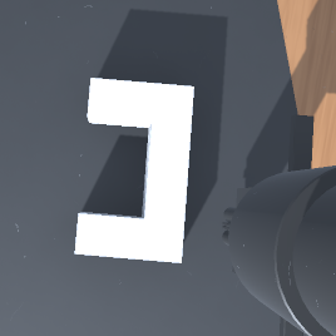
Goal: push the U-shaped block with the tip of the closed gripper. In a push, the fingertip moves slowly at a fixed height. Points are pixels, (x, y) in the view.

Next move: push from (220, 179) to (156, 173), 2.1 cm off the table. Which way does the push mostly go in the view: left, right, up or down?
left

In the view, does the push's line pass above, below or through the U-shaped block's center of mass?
Through it

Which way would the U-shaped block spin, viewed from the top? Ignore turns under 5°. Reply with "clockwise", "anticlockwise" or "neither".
neither
